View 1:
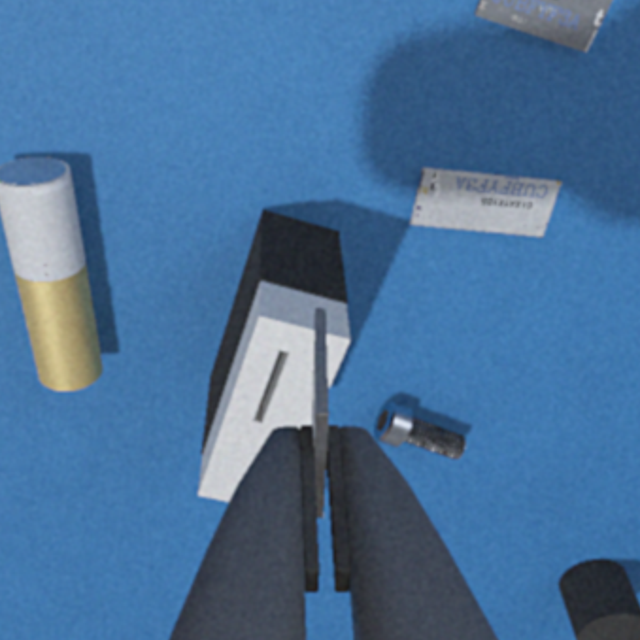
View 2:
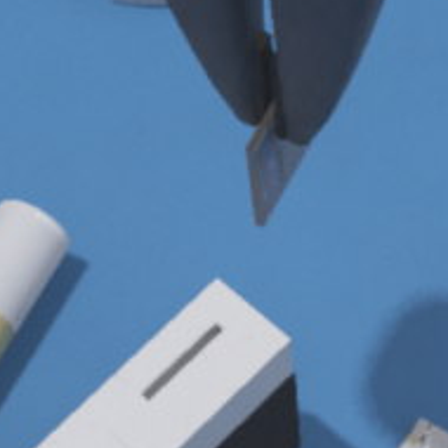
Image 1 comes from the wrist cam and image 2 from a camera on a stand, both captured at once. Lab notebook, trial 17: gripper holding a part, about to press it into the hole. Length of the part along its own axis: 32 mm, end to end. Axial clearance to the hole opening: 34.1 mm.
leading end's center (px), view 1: x=318, y=359
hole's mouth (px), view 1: x=270, y=389
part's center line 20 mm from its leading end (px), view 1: x=319, y=423
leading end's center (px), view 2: x=283, y=184
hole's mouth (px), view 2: x=182, y=361
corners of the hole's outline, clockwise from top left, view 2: x=140, y=393, x=215, y=322, x=223, y=329, x=148, y=400
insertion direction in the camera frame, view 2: [0.03, 0.57, 0.82]
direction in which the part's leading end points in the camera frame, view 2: [0.06, 0.59, 0.80]
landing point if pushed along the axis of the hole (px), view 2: x=288, y=258
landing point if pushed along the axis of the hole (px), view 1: x=313, y=273
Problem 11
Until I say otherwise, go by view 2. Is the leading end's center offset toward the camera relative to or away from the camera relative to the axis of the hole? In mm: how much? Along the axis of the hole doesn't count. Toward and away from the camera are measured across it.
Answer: 24 mm away
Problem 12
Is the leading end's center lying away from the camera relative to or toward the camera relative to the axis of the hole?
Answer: away
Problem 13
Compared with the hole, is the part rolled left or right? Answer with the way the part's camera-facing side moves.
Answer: right
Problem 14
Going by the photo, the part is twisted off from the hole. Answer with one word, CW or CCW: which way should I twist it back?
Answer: CW
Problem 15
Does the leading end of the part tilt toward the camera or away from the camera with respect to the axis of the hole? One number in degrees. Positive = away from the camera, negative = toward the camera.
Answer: -2
